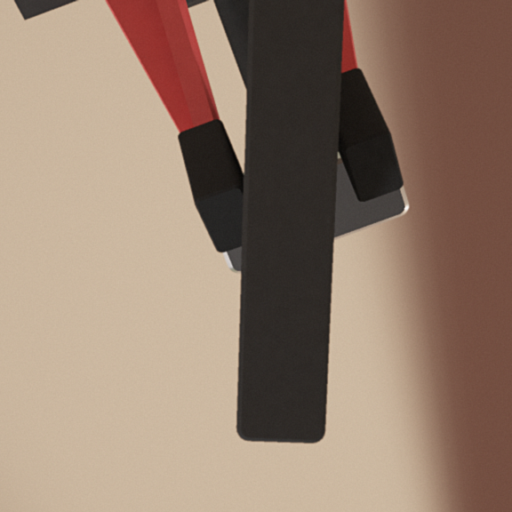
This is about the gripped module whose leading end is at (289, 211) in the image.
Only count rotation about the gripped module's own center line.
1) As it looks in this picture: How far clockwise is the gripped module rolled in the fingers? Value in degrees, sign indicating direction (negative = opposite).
22
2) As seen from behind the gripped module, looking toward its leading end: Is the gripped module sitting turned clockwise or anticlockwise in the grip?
Anticlockwise
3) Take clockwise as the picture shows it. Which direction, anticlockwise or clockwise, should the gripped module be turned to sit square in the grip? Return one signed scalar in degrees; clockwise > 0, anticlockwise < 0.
-22
